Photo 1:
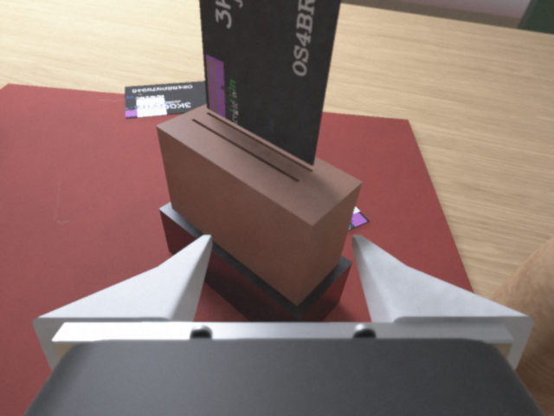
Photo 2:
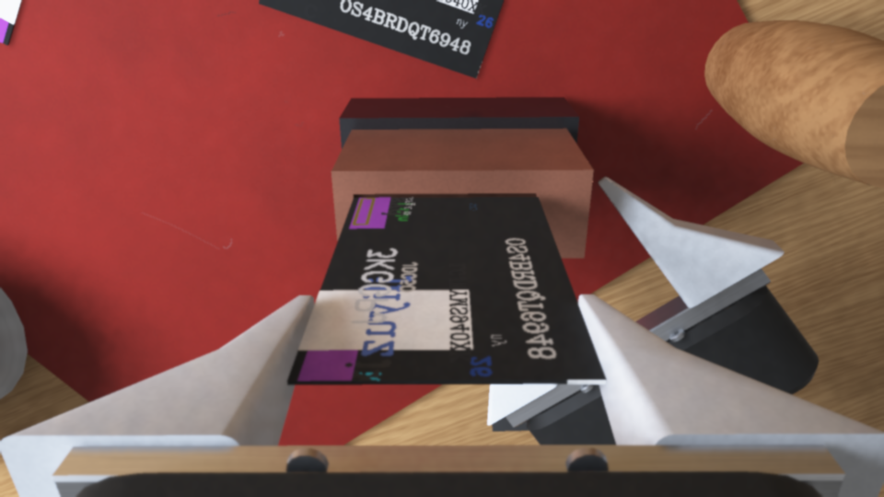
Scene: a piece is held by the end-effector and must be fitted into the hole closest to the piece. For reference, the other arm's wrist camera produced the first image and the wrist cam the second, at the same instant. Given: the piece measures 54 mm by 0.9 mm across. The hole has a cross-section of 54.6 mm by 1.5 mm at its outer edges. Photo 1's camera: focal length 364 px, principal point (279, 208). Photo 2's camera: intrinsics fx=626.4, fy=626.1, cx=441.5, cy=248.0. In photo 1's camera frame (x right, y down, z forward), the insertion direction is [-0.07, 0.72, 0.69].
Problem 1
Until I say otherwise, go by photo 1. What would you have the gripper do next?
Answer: It's lined up and straight, so slide it straight in.
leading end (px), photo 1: (255, 134)
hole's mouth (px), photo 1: (255, 139)
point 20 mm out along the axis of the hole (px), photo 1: (256, 90)
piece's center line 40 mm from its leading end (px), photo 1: (259, 20)
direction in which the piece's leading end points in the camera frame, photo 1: [-0.07, 0.72, 0.69]
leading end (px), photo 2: (445, 198)
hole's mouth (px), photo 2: (445, 195)
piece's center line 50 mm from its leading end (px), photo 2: (446, 280)
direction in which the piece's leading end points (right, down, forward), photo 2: [0.00, -0.43, 0.90]
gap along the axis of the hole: 0.0022 m
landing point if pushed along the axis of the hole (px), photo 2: (445, 195)
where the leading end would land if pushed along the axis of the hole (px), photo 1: (255, 139)
